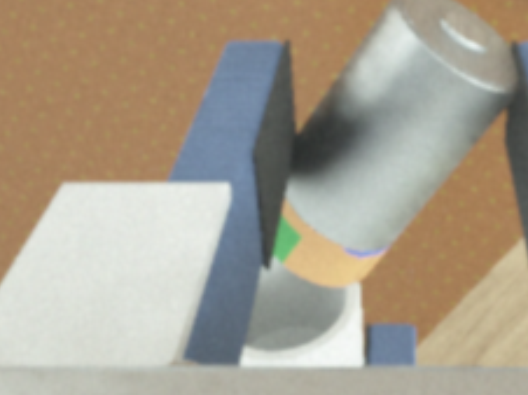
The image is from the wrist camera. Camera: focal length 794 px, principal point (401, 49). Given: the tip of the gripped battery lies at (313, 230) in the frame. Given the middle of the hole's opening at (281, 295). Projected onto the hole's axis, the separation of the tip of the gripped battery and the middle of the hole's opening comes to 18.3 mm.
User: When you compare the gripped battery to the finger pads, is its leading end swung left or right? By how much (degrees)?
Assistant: Left, 32 degrees
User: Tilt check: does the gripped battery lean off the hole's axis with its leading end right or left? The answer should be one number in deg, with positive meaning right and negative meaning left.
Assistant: -33
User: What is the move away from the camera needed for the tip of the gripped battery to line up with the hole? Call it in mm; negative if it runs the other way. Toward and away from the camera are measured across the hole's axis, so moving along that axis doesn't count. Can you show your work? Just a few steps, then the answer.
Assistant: Leading end at (313, 230), hole at (281, 295)
Gap along the axis ≈ 18.3 mm
Pushed straight in, it lands at (318, 297)
Its miss has a component of 6.7 px towards the camera
Scale that way ≈ 3.8 px/mm
Offset = 6.7 / 3.8 = 1.8 mm
Final answer: 1.8
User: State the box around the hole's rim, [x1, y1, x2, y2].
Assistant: [214, 248, 347, 351]
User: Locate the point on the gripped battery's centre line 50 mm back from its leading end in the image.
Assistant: (462, 35)
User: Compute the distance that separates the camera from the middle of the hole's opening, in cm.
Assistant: 17.0 cm
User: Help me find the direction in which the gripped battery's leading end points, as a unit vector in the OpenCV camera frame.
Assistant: [-0.54, 0.73, 0.41]
